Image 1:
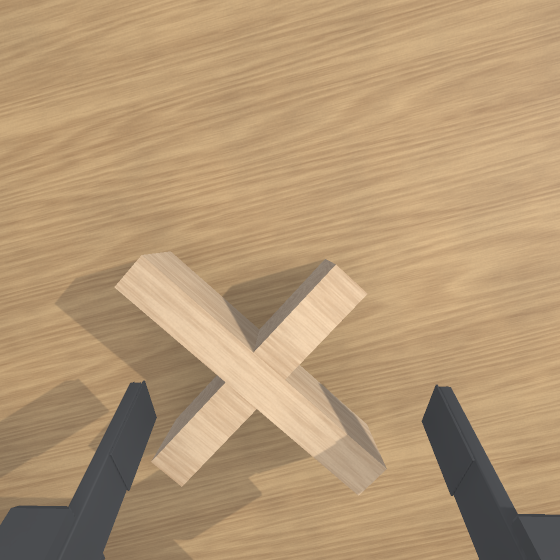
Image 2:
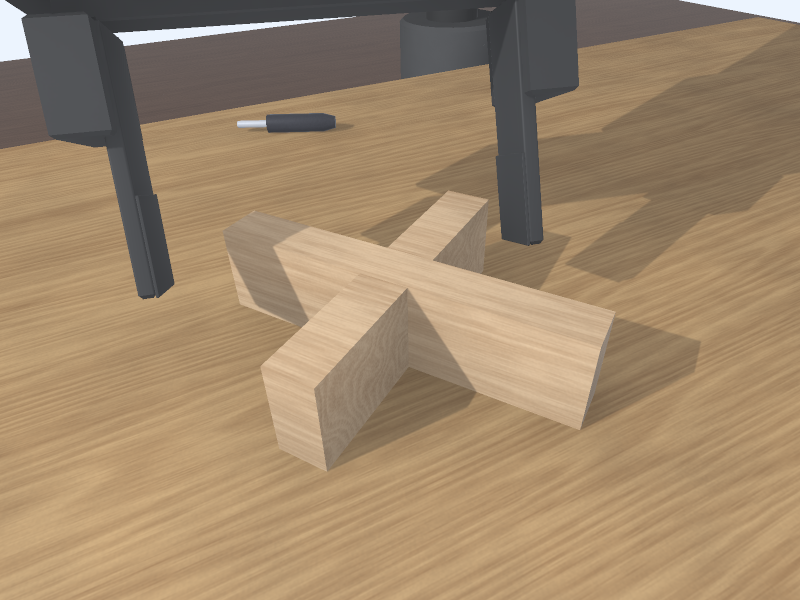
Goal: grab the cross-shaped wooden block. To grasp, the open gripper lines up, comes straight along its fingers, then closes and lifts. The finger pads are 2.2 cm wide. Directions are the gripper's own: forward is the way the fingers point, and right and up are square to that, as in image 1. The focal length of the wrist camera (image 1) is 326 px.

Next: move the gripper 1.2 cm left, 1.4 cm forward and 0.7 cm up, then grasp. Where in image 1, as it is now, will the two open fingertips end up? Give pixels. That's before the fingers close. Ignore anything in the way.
(129, 360) and (389, 363)

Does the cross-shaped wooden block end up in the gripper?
Yes

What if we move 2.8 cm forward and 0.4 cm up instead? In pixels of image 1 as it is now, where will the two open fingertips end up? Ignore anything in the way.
(170, 342) and (407, 345)

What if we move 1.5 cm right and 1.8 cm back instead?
(176, 443) and (490, 448)
